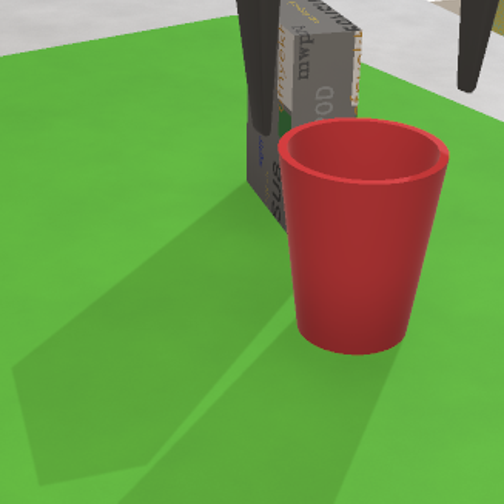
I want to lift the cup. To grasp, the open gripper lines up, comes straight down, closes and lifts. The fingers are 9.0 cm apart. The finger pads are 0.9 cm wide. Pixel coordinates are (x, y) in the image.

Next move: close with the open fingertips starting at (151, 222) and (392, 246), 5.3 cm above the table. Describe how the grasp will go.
A finger hits the cup on the way in.
